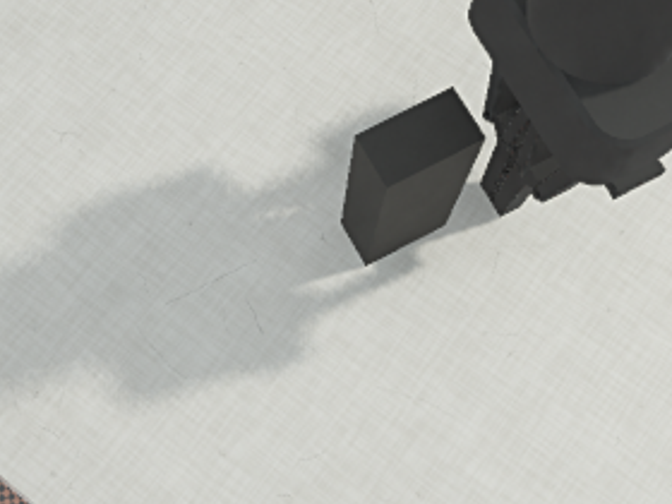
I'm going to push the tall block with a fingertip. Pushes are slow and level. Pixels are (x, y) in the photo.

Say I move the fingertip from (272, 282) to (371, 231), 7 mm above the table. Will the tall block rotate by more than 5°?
No.
